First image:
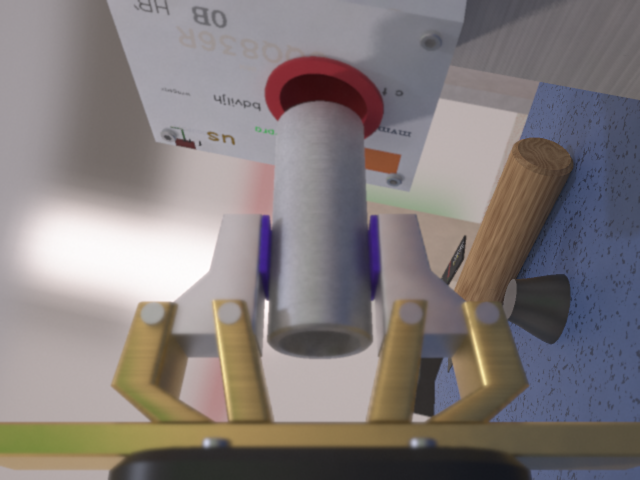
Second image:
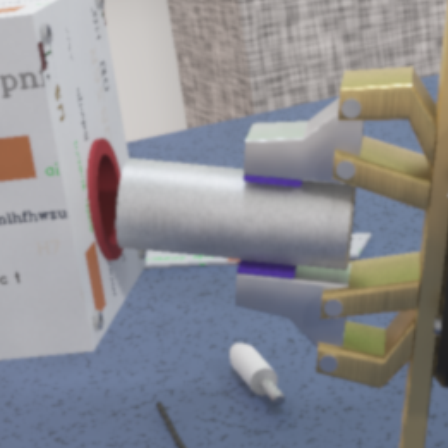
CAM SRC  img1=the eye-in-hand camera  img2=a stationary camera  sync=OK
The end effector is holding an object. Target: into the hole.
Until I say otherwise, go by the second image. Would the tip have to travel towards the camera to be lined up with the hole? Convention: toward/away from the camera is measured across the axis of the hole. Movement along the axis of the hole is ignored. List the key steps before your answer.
The second image: tip at x=125, y=203, hole at x=110, y=199
The first image: tip at x=320, y=131, hole at x=323, y=106
Let g be the gap along the axis, d the offset away from the second image's camera, and s the offset downward in the second image
s ≈ 1.4 mm
In the second image it looks 3.7 mm out along the axis: 0.97 g + 0.25 d = 3.7
In the first image it looks 6.2 mm out along the axis: 0.76 g - 0.64 d + 0.08 s = 6.2
Solving: g = 4.8 mm, d = -3.8 mm
Final answer: No
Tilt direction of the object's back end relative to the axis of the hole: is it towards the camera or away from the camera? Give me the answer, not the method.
Away
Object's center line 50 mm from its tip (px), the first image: x=320, y=314
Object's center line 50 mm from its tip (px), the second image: x=325, y=222
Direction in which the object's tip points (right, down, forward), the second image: [-1.00, -0.10, 0.02]
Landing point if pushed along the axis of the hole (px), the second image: x=106, y=205
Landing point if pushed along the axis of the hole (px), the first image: x=323, y=117
